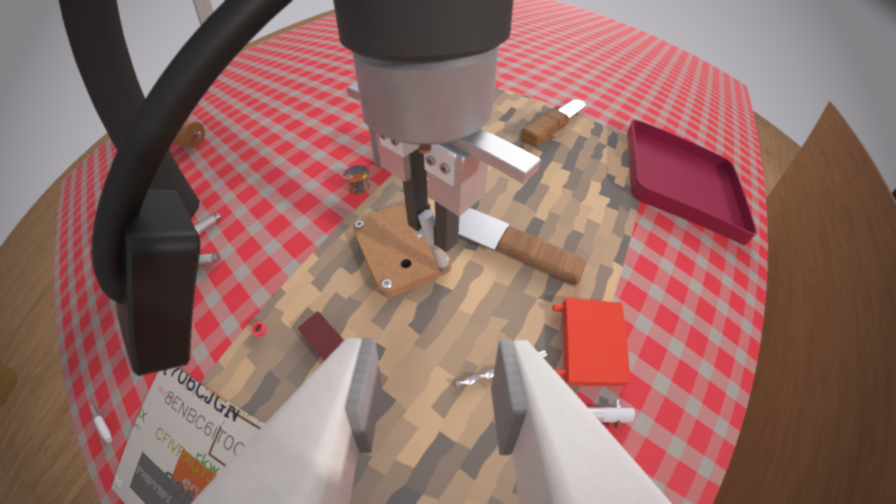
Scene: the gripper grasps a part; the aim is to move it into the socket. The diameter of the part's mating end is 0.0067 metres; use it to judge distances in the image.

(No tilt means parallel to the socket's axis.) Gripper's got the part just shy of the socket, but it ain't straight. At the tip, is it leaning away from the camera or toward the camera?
Toward
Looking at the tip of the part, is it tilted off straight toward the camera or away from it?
Toward
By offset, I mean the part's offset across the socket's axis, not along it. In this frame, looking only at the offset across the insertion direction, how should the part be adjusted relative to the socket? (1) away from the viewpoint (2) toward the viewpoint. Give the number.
1
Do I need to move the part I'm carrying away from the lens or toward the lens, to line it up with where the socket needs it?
I need to move it away from the lens.
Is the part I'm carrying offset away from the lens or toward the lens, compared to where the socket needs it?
It's offset toward the lens.
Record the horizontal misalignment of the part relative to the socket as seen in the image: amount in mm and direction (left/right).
25.3 mm right
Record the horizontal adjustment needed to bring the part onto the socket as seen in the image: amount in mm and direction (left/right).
25.3 mm left
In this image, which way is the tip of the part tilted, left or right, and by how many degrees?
Right, 13.1 degrees
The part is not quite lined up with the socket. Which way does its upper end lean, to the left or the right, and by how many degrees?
To the left, 13.1°
